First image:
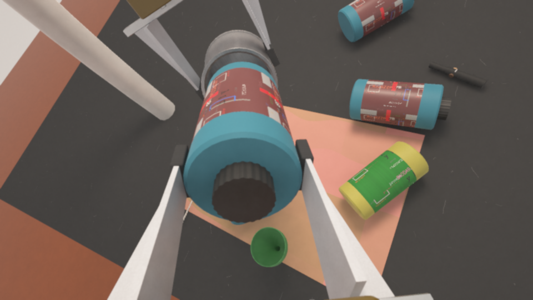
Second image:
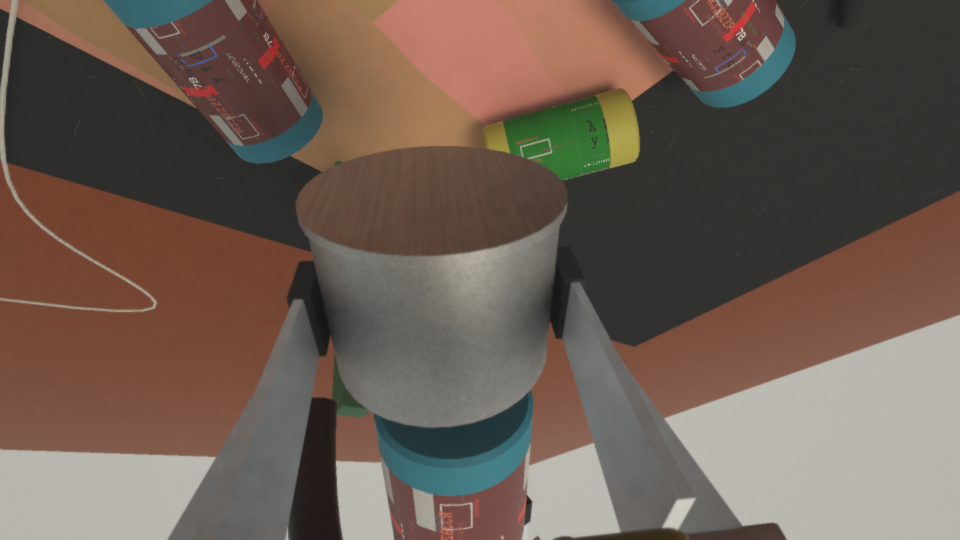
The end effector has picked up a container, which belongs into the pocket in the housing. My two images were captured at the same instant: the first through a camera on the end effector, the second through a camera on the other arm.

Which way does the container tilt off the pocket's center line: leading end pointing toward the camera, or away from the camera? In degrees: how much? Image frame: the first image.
away, 2 degrees
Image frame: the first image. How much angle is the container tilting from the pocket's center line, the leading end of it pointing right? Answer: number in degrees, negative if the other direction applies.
1
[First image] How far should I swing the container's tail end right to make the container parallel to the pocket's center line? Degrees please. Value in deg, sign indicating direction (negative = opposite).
1
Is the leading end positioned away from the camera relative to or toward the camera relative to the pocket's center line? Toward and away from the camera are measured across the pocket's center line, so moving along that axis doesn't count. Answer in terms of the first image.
toward
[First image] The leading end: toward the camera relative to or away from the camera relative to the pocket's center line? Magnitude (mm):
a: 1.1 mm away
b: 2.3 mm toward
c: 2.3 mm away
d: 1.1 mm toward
b
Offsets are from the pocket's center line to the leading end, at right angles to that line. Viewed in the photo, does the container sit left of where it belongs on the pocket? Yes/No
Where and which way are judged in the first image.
No
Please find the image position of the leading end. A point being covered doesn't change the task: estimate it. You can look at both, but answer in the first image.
(243, 96)
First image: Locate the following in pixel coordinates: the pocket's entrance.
(240, 87)
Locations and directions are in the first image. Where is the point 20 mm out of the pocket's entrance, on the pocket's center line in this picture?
(240, 96)
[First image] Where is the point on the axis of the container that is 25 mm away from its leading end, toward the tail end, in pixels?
(243, 109)
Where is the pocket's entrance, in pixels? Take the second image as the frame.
(443, 343)
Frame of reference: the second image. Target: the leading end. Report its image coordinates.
(454, 395)
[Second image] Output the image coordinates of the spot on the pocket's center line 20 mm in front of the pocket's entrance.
(445, 383)
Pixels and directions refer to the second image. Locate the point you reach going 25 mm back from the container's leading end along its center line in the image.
(455, 439)
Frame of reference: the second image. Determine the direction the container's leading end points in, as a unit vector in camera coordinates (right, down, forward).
[0.00, -0.86, -0.51]
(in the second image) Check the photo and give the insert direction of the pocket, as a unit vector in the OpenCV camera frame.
[0.00, -0.84, -0.54]
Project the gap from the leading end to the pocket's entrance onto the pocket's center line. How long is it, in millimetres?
25.6 mm
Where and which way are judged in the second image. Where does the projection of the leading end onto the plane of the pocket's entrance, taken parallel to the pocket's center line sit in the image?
(451, 345)
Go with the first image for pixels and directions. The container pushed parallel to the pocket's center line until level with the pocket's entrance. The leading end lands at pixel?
(242, 84)
